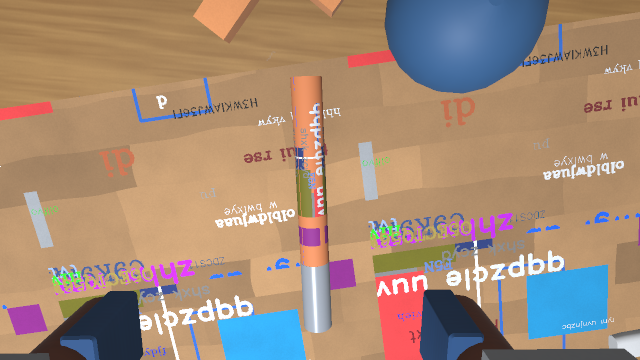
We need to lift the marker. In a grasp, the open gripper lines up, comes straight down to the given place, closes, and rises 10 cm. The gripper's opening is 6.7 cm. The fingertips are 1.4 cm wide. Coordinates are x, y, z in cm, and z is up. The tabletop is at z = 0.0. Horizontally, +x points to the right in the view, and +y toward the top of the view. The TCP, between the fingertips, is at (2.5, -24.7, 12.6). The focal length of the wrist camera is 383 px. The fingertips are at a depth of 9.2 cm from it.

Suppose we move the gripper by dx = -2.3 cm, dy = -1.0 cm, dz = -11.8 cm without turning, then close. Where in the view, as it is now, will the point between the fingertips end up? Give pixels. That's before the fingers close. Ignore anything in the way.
(256, 215)

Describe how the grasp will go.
A finger hits the marker on the way in.

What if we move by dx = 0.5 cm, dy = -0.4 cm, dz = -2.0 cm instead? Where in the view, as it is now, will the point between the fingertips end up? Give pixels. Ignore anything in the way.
(305, 295)

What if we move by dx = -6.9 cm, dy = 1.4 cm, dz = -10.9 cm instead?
(162, 176)
